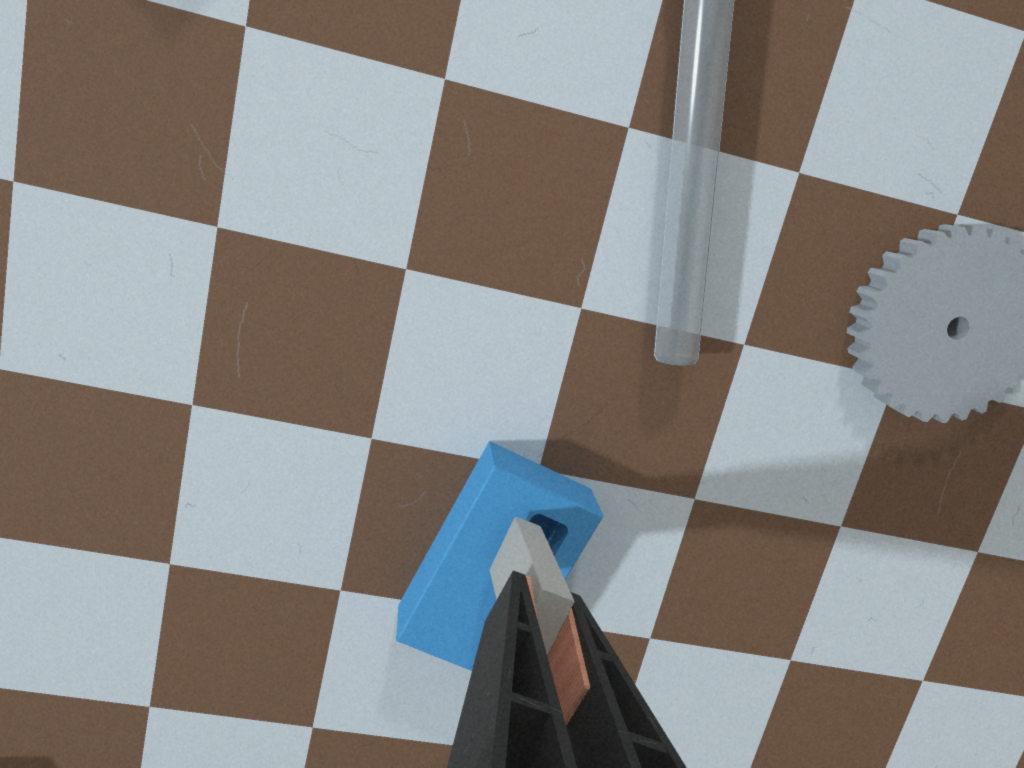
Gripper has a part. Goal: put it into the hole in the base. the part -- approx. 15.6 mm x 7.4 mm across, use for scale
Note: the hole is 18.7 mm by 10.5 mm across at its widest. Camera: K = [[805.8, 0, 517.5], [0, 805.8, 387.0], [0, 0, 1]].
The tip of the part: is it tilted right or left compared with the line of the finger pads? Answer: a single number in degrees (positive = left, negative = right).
-1

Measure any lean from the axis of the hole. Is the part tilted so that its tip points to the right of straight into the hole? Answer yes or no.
no

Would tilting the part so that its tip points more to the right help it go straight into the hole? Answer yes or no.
yes

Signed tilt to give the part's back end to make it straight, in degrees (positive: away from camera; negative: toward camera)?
+5°

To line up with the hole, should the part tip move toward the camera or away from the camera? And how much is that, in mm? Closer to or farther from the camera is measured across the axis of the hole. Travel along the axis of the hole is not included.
3.7 mm away

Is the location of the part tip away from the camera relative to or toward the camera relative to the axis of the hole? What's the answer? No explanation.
toward
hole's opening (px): [535, 549]
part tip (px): [515, 548]
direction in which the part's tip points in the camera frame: [-0.14, -0.19, 0.97]
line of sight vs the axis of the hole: 29°
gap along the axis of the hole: 3.7 mm
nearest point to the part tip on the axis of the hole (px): [537, 557]
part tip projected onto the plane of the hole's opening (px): [513, 541]
